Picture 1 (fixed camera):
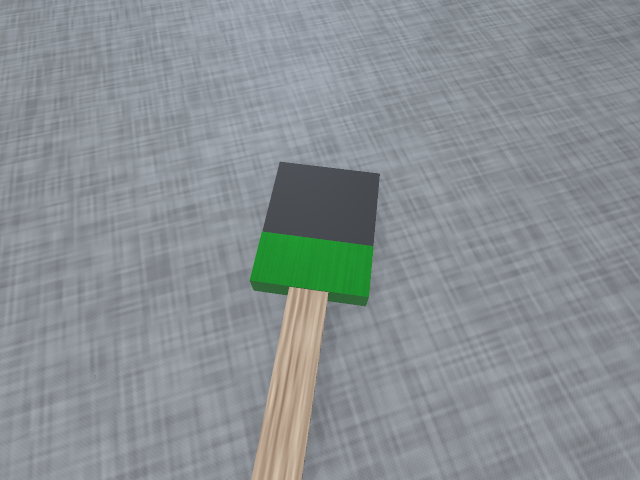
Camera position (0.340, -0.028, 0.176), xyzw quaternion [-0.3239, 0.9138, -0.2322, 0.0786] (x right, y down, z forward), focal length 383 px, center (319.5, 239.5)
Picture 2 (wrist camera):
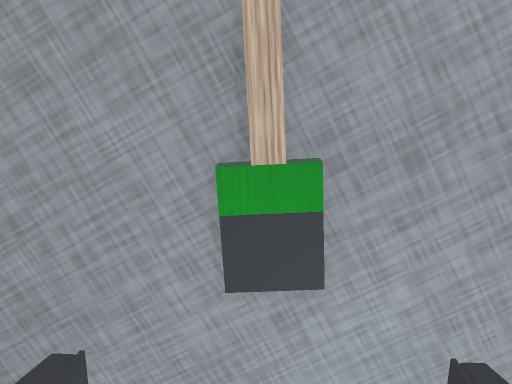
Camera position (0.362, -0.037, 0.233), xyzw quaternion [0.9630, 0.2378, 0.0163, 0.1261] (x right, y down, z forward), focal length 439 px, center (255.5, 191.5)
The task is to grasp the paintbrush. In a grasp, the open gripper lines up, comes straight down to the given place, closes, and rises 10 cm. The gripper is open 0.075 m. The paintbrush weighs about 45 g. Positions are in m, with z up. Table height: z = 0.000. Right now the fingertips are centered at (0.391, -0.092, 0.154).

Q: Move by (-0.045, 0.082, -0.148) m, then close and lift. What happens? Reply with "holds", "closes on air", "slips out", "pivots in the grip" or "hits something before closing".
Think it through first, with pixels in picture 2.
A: Open fingertips: (186, 9) and (342, 9)
Their height above the table: 0.006 m
Way in: clear.
The fingers overlap it by 0.006 m from their tips.
Width at the pads: 0.017 m
Once gripped, the pads press on it head-on.
Weight: about 45 g
Center of mass: (269, 179), 0.084 m horizontally from the middle of where it's gripped
The pads can hold that.
Answer: holds

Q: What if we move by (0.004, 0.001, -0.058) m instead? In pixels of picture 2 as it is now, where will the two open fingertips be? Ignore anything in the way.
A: (167, 269) and (389, 273)

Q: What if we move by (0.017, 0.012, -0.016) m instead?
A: (195, 328) and (508, 334)

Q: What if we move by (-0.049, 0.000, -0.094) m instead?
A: (69, 176) and (252, 178)
